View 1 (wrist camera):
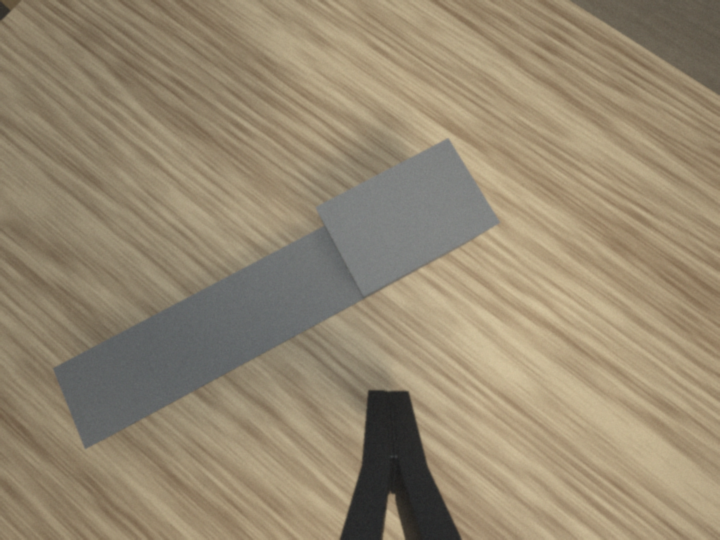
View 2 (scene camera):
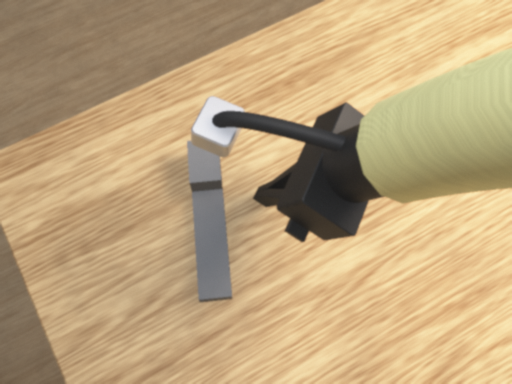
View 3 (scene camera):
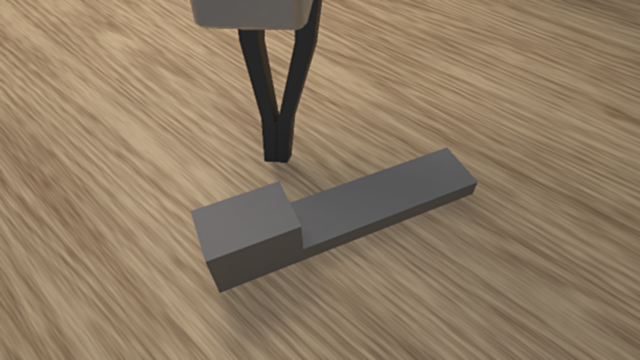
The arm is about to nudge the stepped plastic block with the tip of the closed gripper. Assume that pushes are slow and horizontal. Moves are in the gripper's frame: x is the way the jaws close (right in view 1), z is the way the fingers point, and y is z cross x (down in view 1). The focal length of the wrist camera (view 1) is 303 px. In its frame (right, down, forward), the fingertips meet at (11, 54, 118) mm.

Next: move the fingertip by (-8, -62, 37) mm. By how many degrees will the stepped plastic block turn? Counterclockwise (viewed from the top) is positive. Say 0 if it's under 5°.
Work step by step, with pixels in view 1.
The push goes from (387, 408) to (368, 226).
In view 1, it goes mostly up.
The center of mass is at (315, 276).
The push's line passes right of the center of mass.
Pushing up, right of the center of mass, turns it counterclockwise.
Answer: 21
